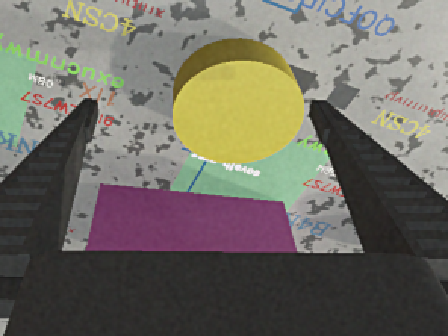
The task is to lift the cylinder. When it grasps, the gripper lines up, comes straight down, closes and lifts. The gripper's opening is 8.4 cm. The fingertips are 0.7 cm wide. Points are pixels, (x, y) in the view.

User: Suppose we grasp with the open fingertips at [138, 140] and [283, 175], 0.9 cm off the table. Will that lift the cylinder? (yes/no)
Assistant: no
